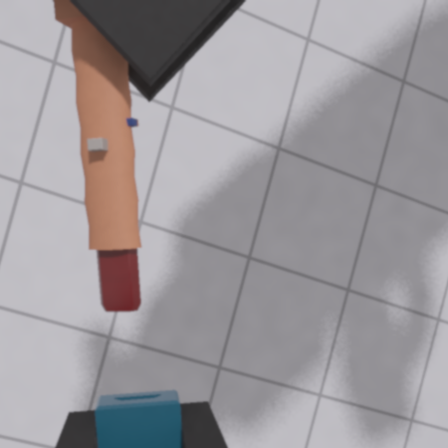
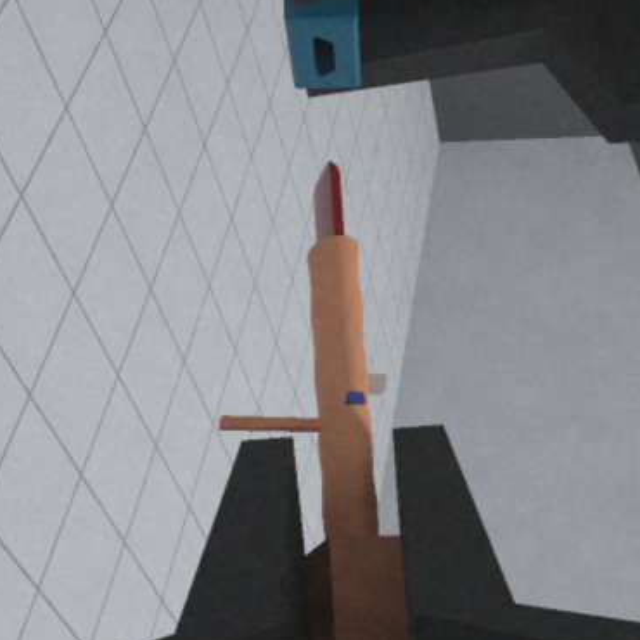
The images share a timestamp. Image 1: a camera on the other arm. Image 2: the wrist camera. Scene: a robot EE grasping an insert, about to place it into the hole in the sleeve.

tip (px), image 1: (119, 311)
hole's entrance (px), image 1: (137, 397)
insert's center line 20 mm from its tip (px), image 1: (107, 149)
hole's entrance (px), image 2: (324, 57)
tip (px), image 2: (327, 173)
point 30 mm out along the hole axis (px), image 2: (332, 357)
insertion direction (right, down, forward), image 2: [-0.06, -0.93, 0.35]
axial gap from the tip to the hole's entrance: 11.5 mm
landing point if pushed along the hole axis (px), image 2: (324, 66)
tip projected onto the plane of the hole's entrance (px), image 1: (126, 398)
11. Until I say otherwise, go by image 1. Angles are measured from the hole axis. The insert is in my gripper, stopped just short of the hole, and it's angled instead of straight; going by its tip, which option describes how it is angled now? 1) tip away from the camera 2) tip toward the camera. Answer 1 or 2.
1
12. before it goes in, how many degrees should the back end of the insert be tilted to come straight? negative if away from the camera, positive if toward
-2°
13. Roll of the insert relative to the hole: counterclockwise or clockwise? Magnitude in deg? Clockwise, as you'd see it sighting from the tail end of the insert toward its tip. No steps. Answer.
19° clockwise
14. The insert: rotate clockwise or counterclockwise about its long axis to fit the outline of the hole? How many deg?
19° counterclockwise
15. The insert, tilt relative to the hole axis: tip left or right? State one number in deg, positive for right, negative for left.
0
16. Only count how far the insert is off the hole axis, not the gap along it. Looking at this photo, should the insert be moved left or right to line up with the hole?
It should be moved right.
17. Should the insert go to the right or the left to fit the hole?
It should go to the right.
